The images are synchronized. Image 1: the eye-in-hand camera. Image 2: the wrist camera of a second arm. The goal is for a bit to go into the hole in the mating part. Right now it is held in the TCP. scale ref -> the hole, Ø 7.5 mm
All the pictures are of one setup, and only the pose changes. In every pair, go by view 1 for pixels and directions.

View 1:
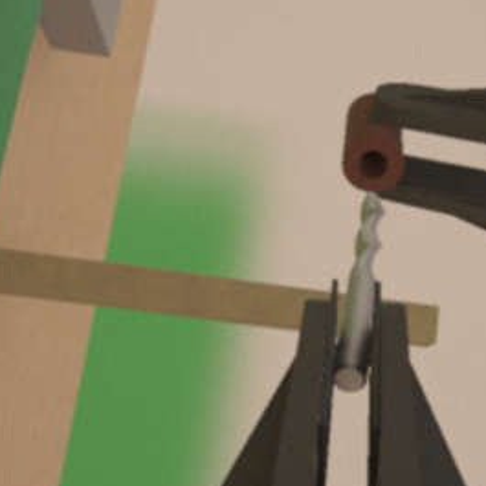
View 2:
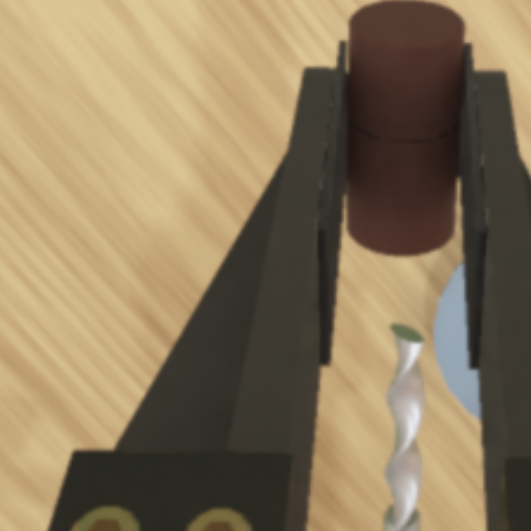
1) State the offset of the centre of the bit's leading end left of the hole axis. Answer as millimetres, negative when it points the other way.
-0.7
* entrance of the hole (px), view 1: [372, 164]
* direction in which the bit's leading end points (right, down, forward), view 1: [0.06, -0.42, 0.90]

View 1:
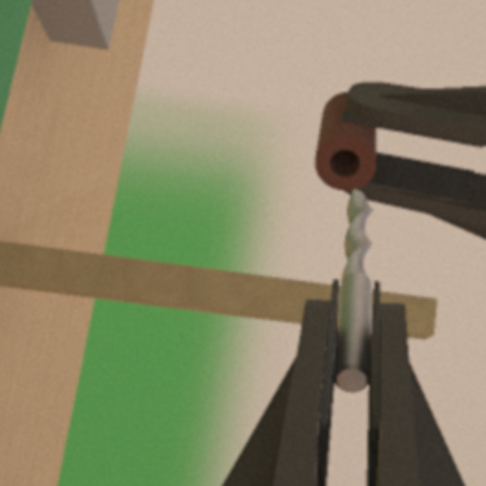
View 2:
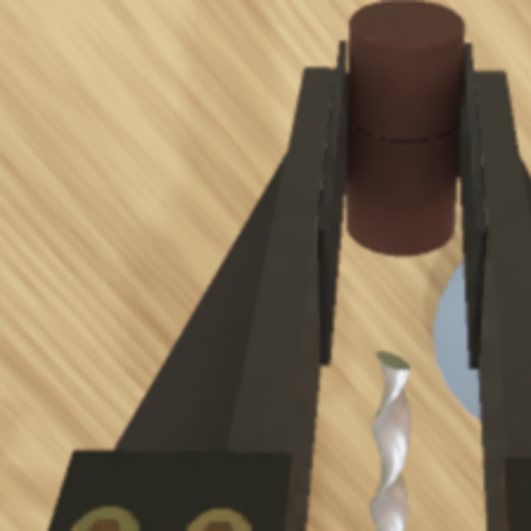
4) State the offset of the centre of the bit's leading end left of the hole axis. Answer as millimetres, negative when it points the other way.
-4.2
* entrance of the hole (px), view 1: [345, 163]
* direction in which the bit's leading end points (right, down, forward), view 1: [0.00, -0.43, 0.90]

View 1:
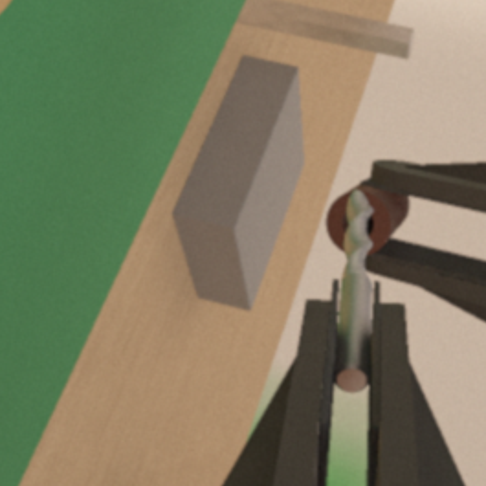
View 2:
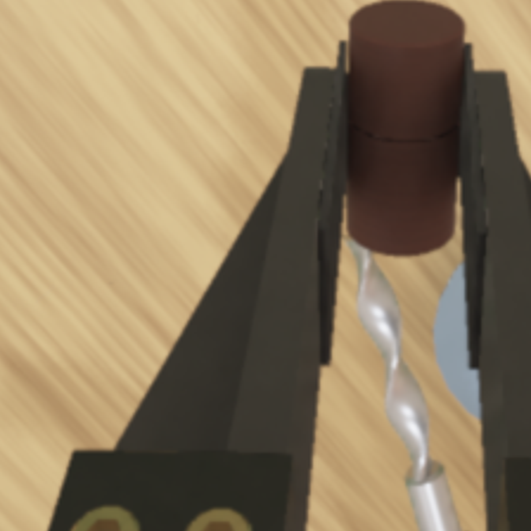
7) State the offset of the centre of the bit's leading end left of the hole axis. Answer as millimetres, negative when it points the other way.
-1.1
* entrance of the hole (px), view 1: [357, 223]
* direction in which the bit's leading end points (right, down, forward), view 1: [0.00, -0.43, 0.90]

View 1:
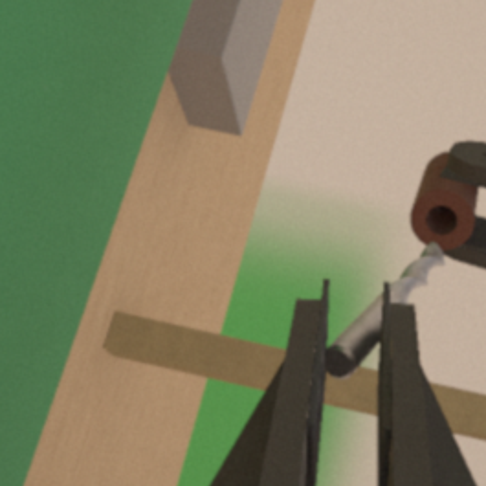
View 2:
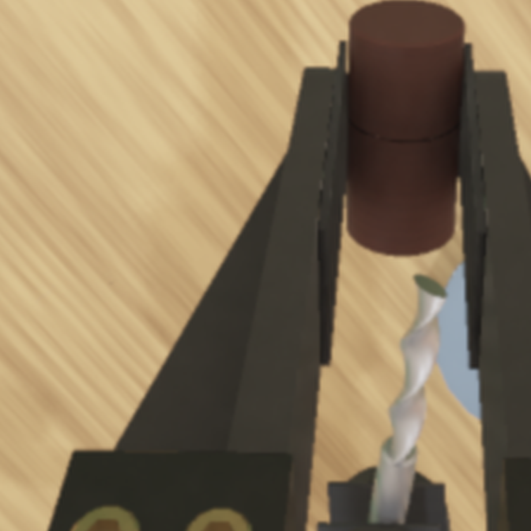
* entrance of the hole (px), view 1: [441, 220]
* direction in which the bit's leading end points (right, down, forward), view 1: [0.31, -0.19, 0.93]

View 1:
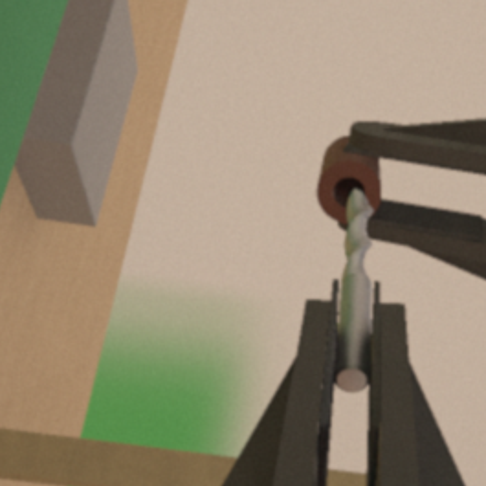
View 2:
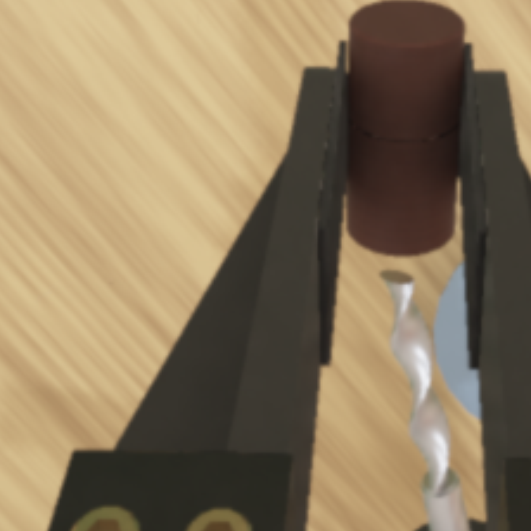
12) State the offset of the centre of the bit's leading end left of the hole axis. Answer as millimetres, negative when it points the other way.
-2.7
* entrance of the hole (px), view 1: [349, 192]
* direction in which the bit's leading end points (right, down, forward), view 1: [0.00, -0.43, 0.90]

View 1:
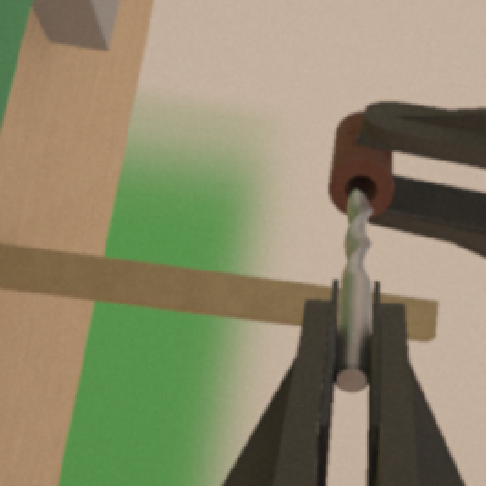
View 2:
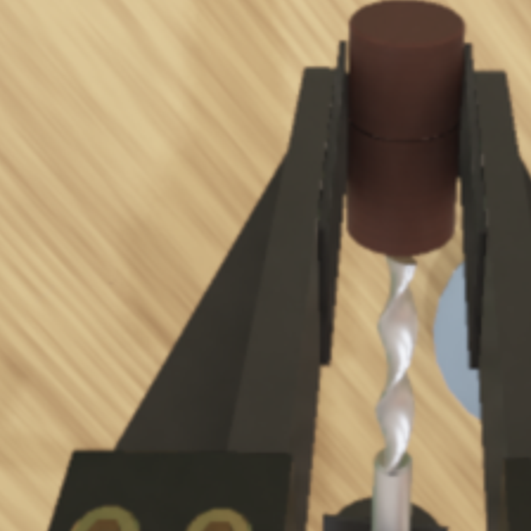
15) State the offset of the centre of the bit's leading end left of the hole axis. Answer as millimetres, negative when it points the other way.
0.0
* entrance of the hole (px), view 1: [361, 189]
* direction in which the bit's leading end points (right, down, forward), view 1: [0.00, -0.43, 0.90]
